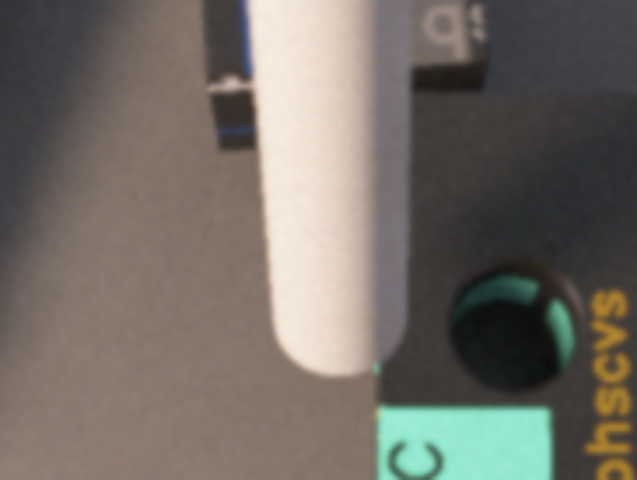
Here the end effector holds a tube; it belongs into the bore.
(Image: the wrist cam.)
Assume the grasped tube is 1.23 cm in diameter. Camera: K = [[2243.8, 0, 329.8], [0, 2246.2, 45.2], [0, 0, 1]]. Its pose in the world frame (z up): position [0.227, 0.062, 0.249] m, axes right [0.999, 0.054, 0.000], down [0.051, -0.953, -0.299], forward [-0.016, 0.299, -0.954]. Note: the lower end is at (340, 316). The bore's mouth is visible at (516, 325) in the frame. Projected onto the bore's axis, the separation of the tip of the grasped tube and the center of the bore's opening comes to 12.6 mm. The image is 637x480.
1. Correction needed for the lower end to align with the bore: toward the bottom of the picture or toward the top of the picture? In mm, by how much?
up, 1.4 mm
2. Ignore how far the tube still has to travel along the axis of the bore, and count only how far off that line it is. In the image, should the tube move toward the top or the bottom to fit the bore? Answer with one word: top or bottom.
top
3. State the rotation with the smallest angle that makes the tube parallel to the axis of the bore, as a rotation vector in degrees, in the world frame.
[18, 2, 0]
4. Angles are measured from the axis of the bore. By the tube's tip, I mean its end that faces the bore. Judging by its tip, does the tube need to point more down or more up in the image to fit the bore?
up
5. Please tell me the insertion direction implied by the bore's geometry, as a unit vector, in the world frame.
[0.00, 0.00, -1.00]
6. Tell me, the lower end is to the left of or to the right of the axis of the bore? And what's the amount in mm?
left, 17.5 mm
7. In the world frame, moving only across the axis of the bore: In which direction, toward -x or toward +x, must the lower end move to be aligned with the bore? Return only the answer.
+x
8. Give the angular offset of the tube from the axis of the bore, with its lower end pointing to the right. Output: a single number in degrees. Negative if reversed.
1
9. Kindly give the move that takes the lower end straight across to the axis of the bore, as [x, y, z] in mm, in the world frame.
[17.4, 2.4, 0.0]
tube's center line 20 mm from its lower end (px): (337, 204)
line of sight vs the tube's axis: 29°
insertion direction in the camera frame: [0.00, 0.30, 0.95]
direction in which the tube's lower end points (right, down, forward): [0.02, 0.58, 0.81]
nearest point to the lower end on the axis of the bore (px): (526, 301)
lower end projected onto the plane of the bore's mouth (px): (339, 339)
